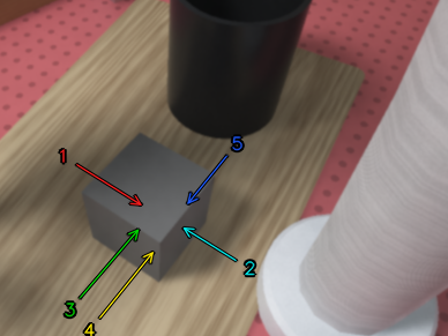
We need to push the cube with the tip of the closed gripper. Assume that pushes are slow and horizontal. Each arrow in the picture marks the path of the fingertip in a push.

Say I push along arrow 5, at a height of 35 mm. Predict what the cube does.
It slides, and turns clockwise by about 25° (seen from above).
